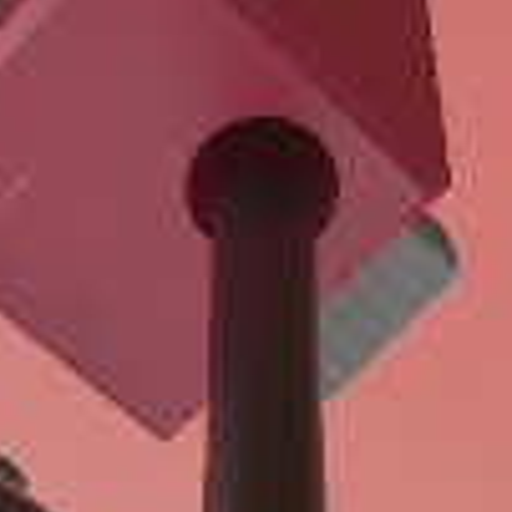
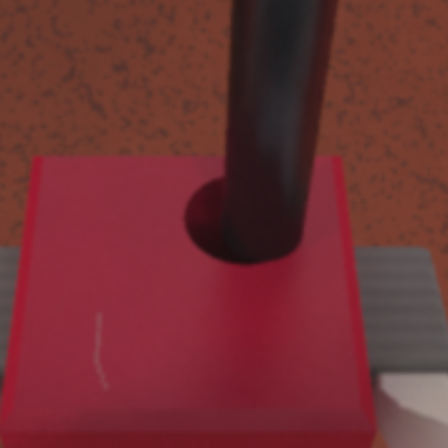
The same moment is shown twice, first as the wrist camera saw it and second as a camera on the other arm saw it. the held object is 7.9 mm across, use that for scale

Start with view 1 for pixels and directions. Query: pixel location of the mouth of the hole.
[262, 190]

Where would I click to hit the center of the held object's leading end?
[263, 220]

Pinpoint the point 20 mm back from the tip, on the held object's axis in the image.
[264, 367]

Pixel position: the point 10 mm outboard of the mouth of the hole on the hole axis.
[262, 259]

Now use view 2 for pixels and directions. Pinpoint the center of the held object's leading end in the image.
[262, 229]

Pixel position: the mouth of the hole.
[243, 218]

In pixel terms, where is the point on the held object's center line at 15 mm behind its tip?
[273, 116]

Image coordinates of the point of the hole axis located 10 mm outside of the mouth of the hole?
[248, 146]

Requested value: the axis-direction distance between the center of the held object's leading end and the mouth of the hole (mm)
0

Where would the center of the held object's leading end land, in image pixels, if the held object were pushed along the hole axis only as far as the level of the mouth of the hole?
[262, 230]

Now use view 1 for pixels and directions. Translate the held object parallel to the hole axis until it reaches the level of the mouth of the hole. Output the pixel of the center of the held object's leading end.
[263, 219]

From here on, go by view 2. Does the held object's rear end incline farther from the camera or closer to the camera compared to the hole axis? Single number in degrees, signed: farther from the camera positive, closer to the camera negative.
0.0

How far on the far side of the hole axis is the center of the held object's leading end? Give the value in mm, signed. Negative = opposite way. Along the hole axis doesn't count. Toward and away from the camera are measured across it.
-1
